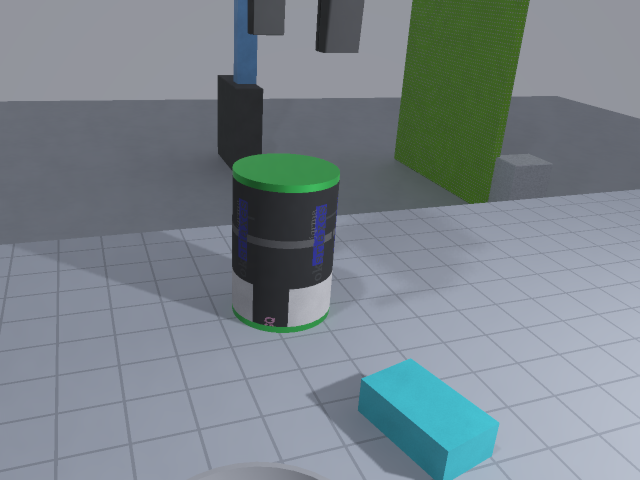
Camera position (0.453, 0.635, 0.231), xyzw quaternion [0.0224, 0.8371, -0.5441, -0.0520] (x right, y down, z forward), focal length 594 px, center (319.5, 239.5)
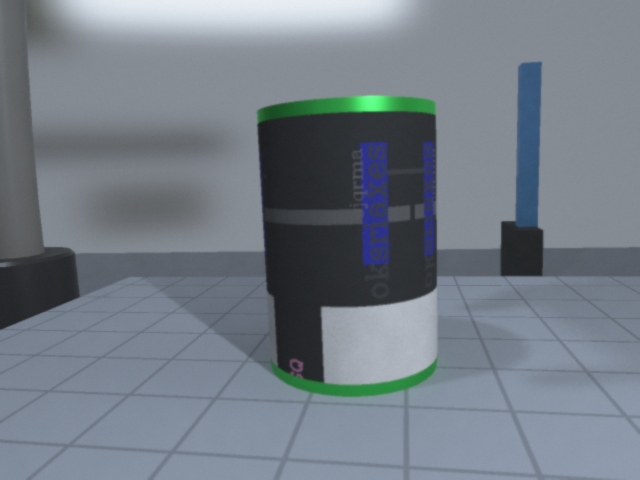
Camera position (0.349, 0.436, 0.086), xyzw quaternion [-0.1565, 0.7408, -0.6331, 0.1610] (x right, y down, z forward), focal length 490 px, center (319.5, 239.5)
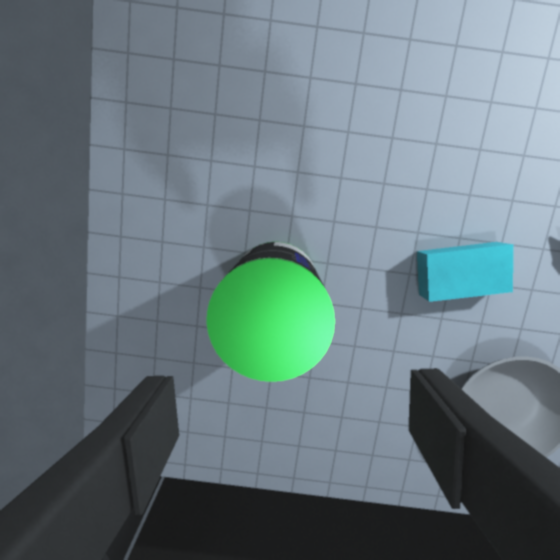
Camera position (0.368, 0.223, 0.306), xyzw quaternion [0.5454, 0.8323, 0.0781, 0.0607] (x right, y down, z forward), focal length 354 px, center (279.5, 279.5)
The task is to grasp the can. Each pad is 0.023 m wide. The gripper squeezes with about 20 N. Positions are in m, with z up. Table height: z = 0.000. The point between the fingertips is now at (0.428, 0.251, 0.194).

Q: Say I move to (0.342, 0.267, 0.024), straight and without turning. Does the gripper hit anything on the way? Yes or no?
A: Yes
